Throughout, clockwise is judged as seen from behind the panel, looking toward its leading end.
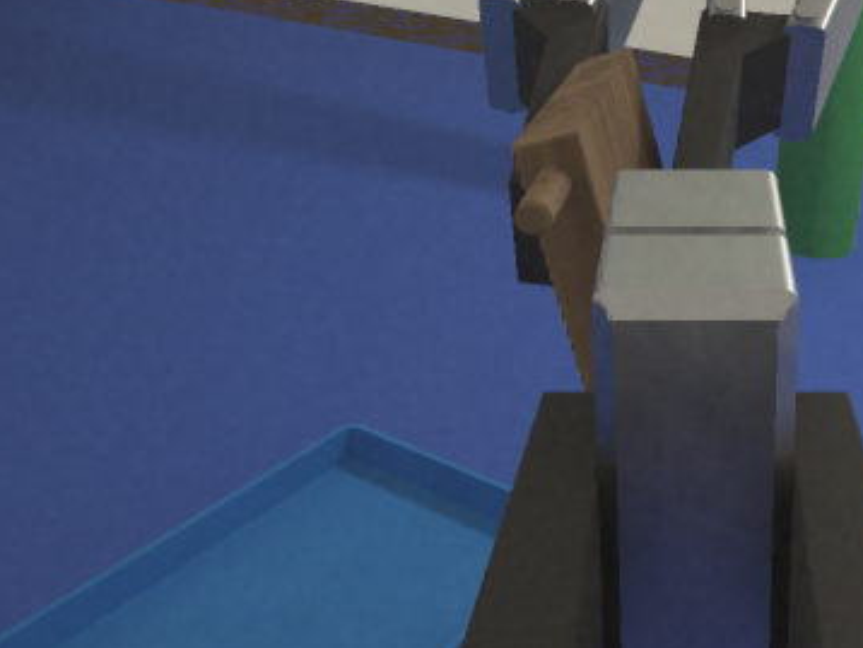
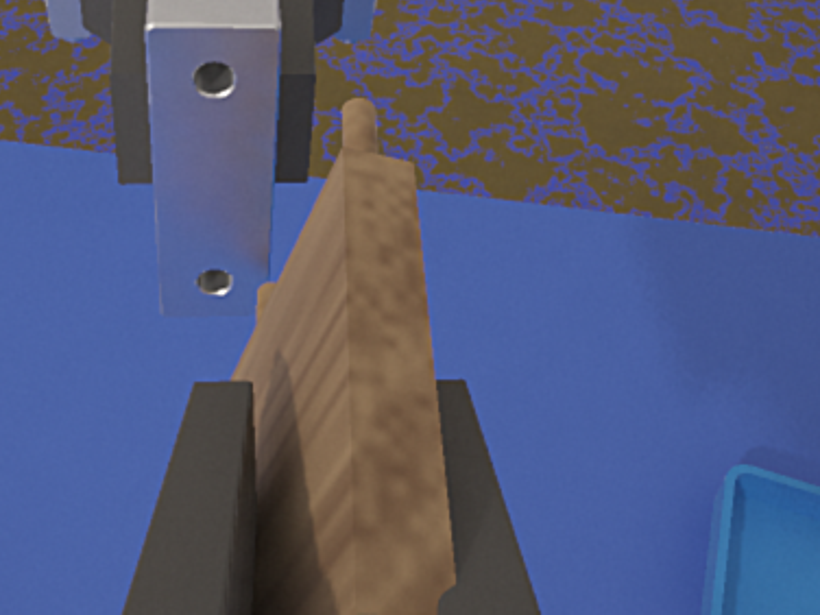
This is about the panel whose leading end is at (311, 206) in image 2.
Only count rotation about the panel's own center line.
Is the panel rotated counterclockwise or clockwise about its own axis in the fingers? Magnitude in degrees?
19° clockwise
